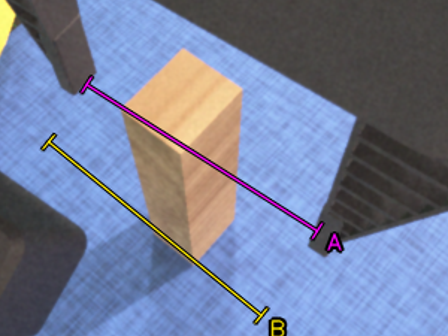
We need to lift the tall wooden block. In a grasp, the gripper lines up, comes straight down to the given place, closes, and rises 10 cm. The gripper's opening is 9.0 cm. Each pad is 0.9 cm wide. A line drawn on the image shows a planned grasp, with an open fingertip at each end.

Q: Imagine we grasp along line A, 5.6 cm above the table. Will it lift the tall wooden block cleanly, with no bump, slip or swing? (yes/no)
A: yes
